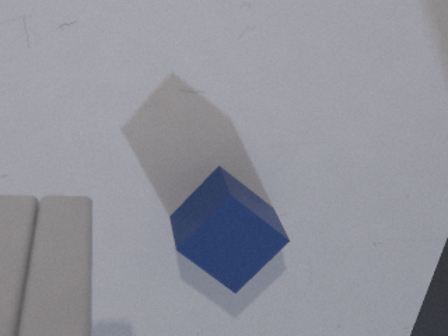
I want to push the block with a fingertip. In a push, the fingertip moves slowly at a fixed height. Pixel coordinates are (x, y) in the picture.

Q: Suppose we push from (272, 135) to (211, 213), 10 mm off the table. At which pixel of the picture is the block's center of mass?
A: (227, 228)

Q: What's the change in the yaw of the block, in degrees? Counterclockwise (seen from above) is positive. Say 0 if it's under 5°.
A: 41
